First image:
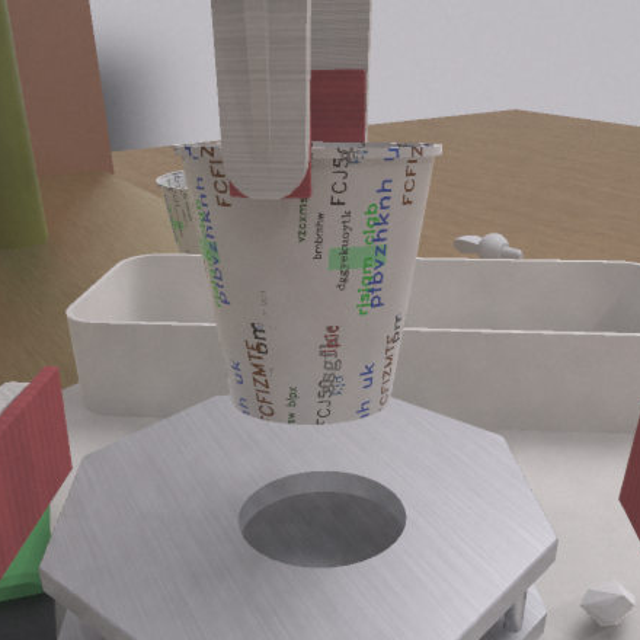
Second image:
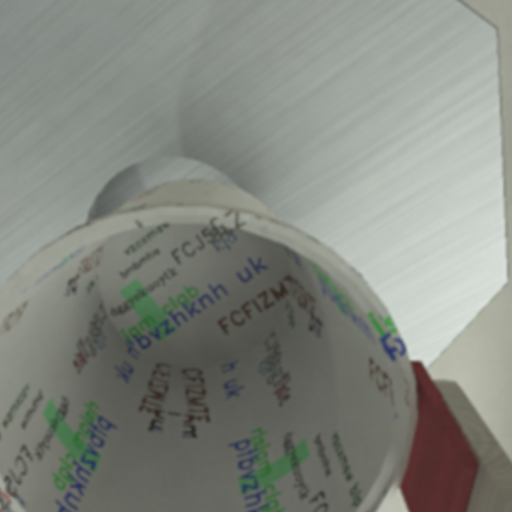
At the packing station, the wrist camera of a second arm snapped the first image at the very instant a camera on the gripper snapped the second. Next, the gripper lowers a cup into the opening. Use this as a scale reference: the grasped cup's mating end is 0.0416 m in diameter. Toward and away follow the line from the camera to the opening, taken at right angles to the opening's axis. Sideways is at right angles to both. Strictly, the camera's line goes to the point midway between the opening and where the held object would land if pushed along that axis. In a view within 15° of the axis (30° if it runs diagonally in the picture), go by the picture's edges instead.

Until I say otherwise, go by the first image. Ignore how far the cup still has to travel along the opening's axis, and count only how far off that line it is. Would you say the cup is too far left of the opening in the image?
Yes
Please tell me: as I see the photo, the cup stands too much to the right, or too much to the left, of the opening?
Too much to the left
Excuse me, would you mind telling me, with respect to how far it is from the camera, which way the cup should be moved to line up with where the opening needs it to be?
Nearer the camera
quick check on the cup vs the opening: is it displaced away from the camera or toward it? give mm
away from the camera, 11 mm
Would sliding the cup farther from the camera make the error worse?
Yes
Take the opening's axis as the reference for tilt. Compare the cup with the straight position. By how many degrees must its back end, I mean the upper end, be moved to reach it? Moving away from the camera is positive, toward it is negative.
-8°
